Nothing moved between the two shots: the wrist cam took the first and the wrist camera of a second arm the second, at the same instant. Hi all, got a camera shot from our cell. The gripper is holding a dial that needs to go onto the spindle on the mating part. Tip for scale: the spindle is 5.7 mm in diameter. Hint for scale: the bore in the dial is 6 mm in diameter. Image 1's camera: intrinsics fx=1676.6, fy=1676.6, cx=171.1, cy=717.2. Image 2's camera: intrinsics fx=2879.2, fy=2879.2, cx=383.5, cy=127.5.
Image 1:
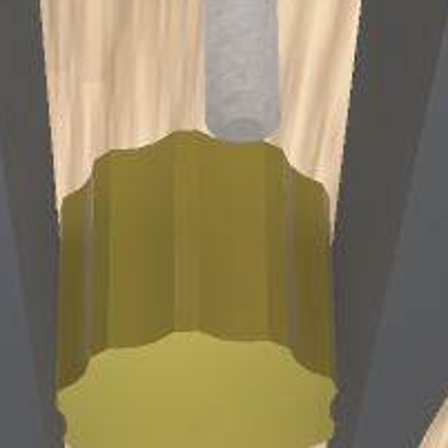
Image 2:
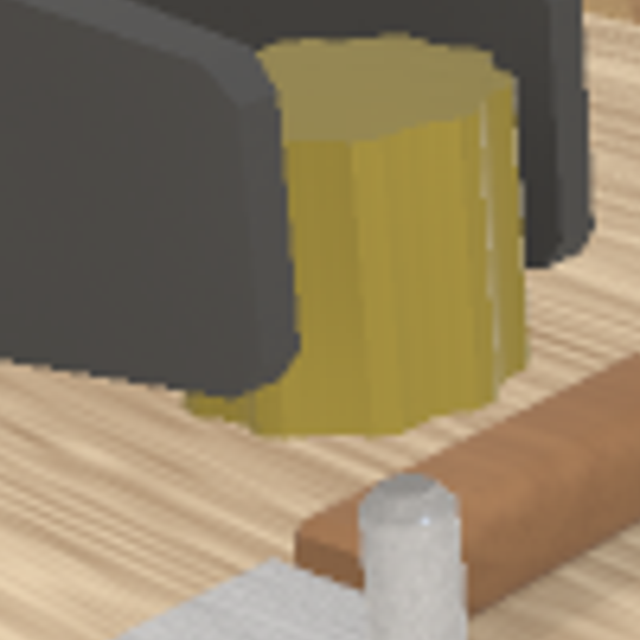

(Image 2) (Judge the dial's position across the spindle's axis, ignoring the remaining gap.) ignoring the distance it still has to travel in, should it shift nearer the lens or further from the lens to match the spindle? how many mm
further from the lens, 2.4 mm

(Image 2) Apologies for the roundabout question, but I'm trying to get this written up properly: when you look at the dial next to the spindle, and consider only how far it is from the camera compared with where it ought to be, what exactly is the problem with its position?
It's too close to the camera

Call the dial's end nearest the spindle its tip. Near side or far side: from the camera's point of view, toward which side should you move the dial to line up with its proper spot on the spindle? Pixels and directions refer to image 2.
Far side

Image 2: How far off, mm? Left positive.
2.6 mm
